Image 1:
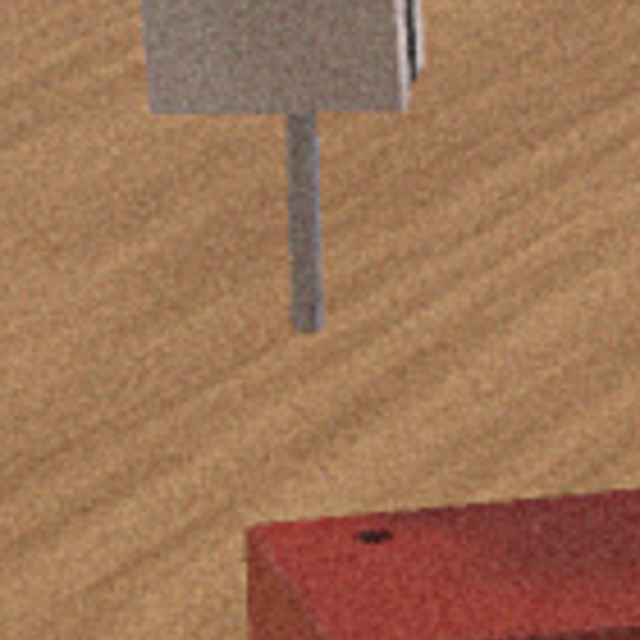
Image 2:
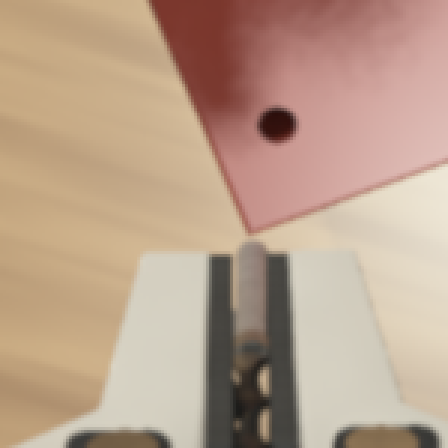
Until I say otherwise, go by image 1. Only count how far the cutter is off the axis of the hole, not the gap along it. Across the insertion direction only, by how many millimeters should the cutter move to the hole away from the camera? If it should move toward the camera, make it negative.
-3 mm

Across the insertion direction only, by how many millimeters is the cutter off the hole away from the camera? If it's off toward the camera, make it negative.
+3 mm

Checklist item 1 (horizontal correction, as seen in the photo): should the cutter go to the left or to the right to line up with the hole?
Right

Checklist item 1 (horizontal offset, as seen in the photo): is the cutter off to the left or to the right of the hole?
Left
